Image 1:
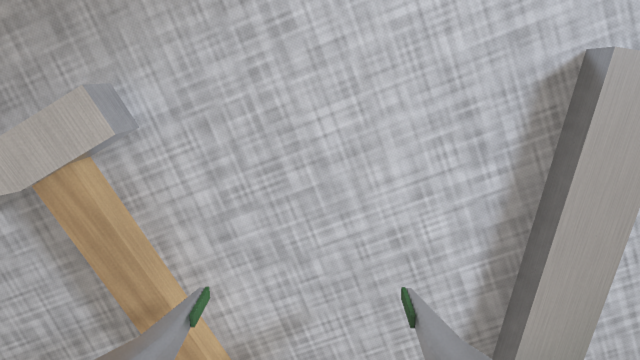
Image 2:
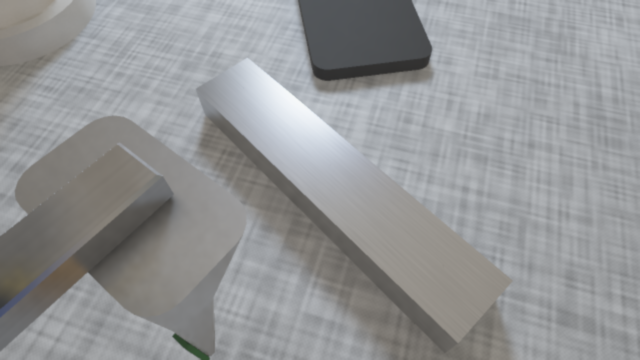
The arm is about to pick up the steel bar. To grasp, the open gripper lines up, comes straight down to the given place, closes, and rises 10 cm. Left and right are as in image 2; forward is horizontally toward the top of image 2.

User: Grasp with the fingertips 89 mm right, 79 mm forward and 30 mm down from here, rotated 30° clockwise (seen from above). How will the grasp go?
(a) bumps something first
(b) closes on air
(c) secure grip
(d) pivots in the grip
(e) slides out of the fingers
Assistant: d
